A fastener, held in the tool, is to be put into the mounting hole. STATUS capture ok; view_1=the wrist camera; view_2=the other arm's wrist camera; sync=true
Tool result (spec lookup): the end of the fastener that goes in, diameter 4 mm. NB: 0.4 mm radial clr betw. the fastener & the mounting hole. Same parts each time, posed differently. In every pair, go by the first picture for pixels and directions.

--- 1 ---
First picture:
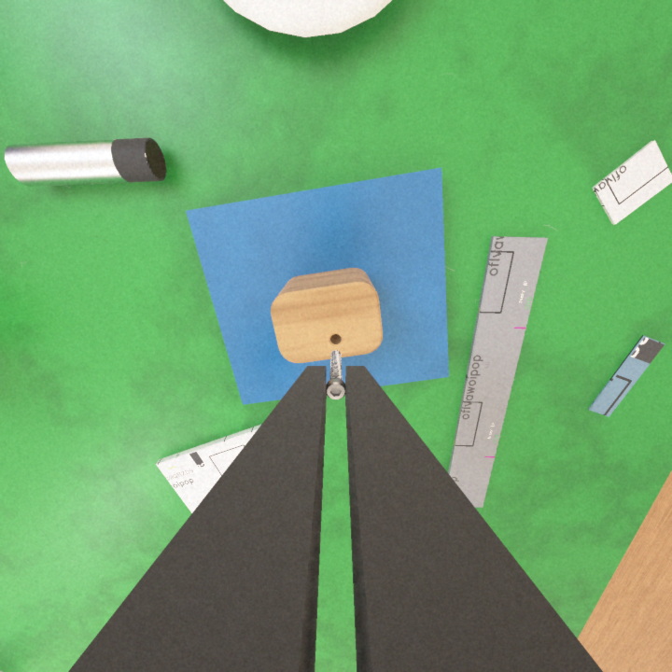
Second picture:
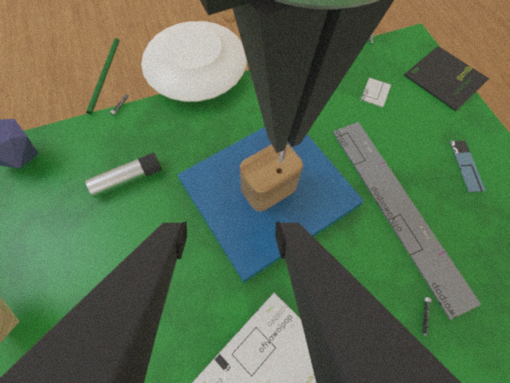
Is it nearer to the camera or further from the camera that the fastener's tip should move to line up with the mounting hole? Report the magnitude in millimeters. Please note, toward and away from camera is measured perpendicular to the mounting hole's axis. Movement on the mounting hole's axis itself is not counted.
0 mm

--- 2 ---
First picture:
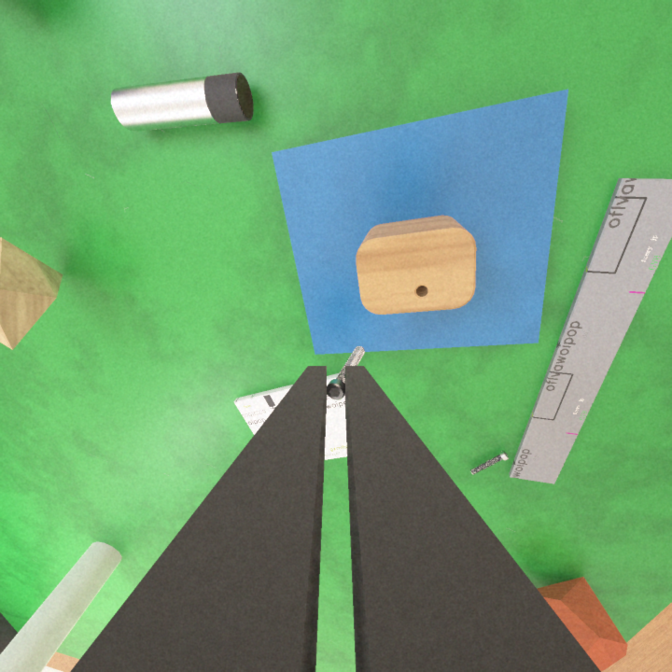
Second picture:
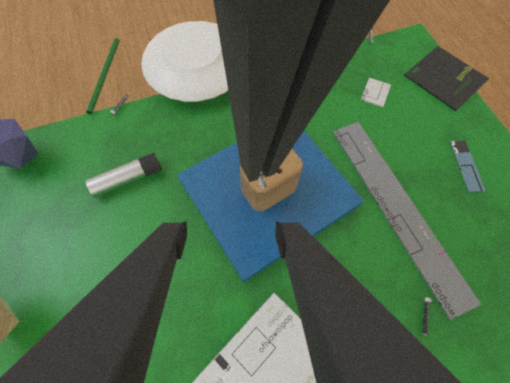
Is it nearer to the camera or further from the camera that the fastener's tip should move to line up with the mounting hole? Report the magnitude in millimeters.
17 mm nearer

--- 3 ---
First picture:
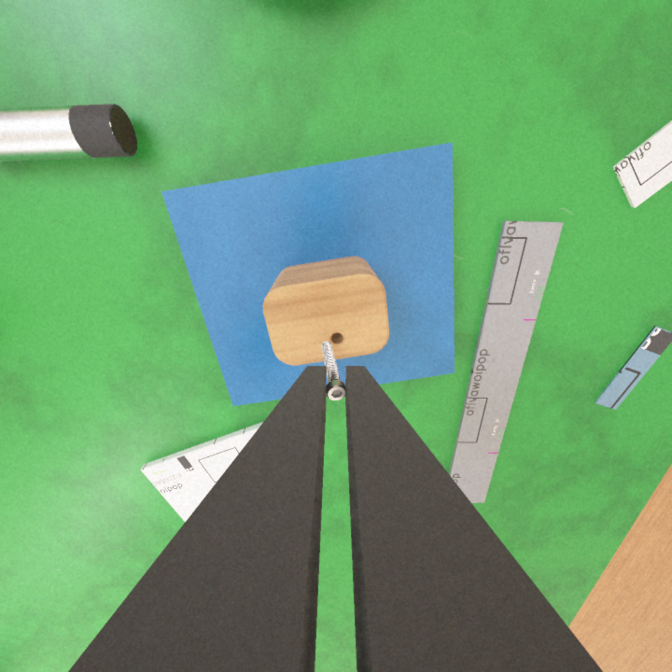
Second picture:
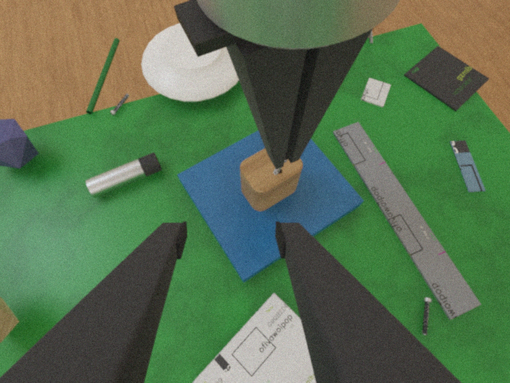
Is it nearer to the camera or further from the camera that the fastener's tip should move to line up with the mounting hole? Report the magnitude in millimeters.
1 mm nearer
